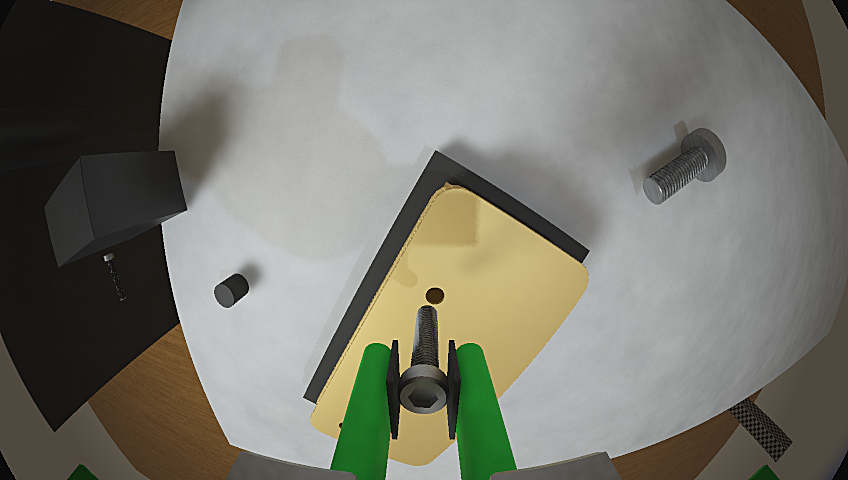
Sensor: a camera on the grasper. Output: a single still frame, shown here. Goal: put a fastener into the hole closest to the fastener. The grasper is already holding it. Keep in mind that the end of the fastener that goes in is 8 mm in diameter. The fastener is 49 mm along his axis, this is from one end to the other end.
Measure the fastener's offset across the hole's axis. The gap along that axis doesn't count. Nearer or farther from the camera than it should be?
nearer

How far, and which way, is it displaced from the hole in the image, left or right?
3.7 mm left

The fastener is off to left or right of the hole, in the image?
Left

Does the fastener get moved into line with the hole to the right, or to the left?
right

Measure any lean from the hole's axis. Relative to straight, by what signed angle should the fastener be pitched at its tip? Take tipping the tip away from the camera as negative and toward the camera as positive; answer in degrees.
+4°

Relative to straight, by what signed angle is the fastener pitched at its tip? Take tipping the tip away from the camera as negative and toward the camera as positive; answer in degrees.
-4°

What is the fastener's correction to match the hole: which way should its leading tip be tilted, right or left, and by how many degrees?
Left, 2 degrees

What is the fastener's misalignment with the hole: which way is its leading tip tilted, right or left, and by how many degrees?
Right, 2 degrees

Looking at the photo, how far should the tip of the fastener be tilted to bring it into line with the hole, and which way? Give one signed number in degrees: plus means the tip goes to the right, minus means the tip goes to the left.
-2°
